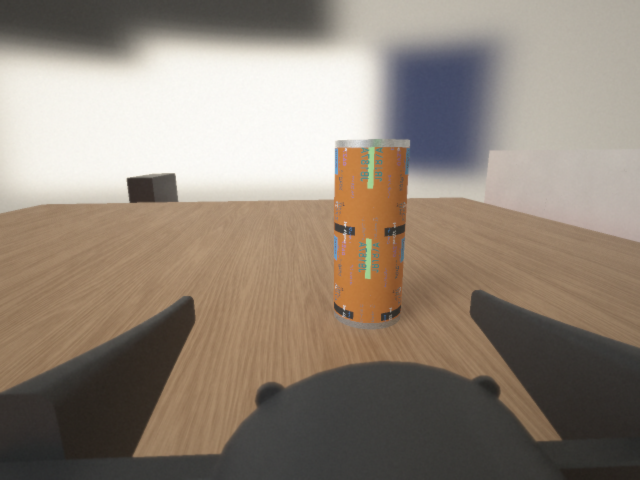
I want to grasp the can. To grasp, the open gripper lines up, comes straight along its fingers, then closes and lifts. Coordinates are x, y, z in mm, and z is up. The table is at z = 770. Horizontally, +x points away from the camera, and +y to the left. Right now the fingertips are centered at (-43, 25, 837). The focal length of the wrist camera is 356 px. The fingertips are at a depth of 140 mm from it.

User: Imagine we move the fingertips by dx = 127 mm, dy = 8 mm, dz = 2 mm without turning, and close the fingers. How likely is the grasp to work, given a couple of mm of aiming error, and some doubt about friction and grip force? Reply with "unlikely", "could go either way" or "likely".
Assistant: unlikely

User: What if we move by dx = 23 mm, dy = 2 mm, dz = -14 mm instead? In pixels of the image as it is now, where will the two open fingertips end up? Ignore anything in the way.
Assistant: (209, 315) and (442, 309)

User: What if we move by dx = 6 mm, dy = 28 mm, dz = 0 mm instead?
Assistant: (130, 303) and (397, 297)

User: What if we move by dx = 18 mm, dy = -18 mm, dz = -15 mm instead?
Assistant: (250, 324) and (490, 318)

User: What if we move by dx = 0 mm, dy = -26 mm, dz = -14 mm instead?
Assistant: (263, 342) and (530, 335)

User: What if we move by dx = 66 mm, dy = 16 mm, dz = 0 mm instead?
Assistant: (206, 259) and (396, 256)

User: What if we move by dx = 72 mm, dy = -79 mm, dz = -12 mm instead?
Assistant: (370, 276) and (549, 272)

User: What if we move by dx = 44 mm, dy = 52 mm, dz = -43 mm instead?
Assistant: (132, 349) and (334, 343)
